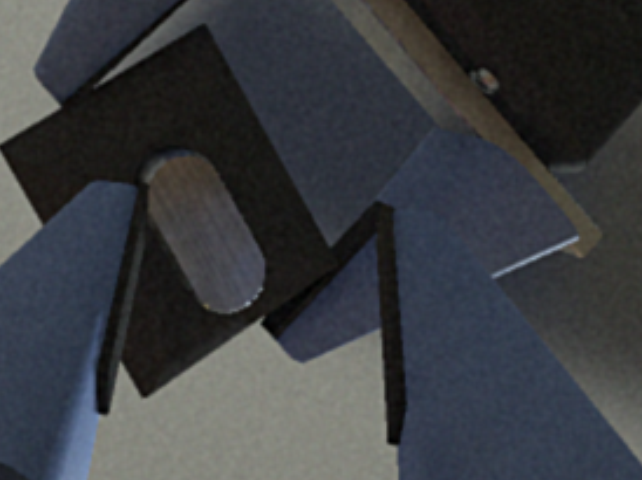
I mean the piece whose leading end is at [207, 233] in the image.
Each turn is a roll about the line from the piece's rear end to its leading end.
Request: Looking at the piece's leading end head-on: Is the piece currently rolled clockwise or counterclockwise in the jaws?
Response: Clockwise
